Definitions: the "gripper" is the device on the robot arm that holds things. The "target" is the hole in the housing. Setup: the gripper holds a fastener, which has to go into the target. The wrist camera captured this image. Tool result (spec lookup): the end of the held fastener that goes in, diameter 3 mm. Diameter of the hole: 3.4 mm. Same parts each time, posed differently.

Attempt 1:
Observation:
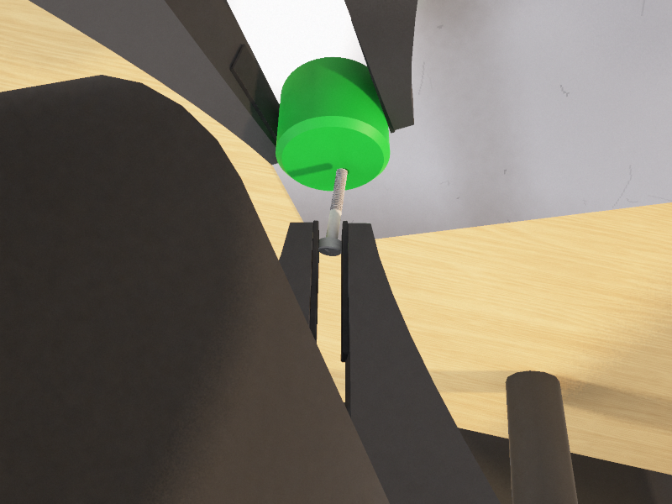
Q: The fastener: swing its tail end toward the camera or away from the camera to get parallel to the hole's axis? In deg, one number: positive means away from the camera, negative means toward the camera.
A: -2
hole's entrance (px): (342, 172)

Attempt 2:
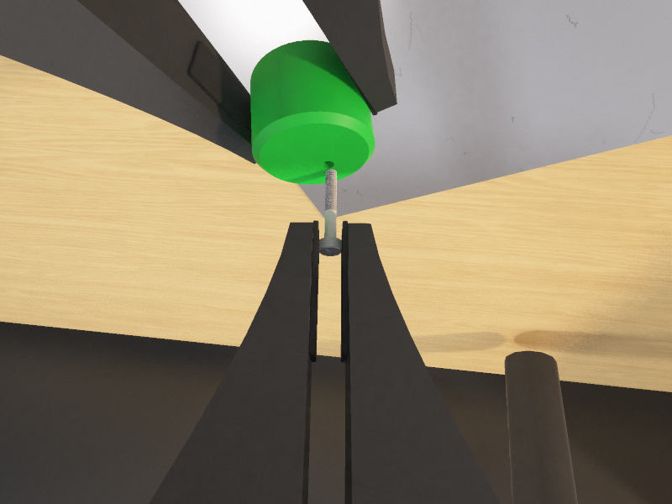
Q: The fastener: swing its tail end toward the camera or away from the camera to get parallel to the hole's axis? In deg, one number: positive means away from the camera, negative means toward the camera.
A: 6
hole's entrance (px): (327, 164)

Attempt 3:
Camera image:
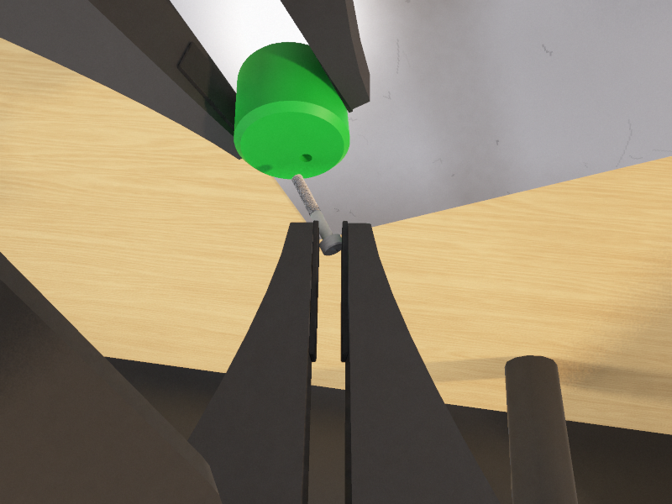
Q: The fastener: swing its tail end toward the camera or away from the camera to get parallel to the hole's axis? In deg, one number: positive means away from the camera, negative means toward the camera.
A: 2
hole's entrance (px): (305, 158)
